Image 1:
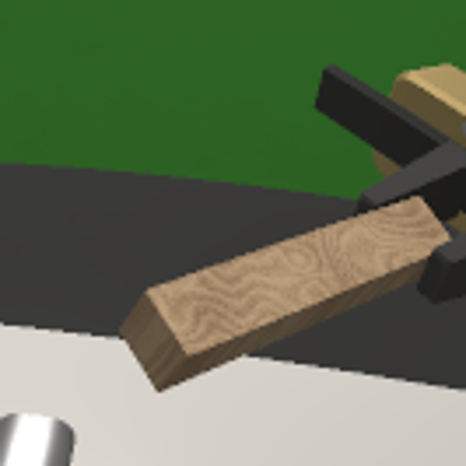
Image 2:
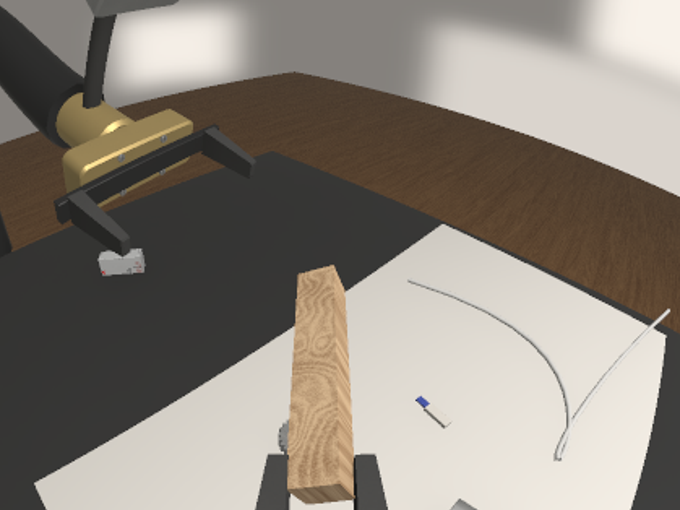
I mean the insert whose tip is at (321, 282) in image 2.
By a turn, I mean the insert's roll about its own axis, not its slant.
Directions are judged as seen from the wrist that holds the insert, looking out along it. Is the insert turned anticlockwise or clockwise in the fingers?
anticlockwise
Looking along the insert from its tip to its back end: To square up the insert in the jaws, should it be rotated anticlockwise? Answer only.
yes
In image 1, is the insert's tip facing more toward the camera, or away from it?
toward
